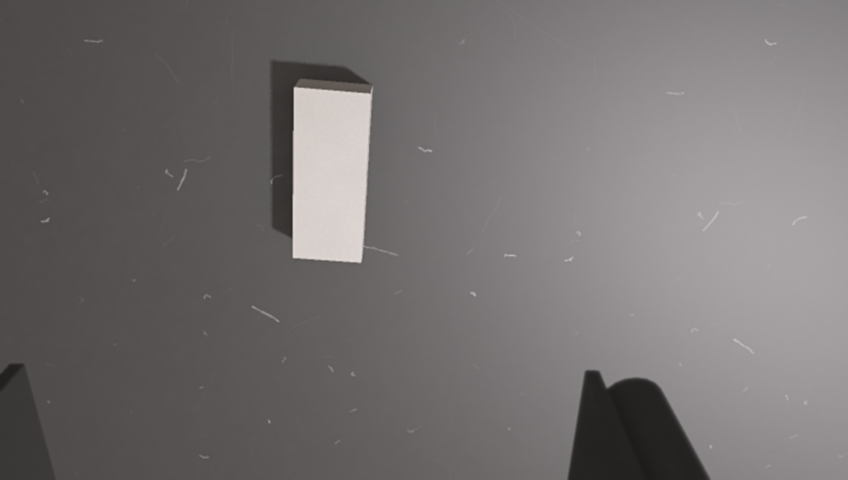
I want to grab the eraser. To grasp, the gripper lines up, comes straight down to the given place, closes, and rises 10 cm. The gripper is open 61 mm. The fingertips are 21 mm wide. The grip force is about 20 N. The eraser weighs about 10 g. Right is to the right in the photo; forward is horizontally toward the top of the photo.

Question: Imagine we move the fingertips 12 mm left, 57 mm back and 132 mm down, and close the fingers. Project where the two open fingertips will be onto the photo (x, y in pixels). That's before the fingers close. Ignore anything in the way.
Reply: (245, 294) and (430, 297)

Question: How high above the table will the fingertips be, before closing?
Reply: 5 mm

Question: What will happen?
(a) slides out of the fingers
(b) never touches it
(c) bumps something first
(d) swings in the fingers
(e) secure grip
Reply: b

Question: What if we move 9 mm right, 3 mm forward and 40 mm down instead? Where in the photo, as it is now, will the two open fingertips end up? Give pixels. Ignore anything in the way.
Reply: (210, 260) and (572, 266)

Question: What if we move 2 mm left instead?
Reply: (27, 438) and (553, 442)
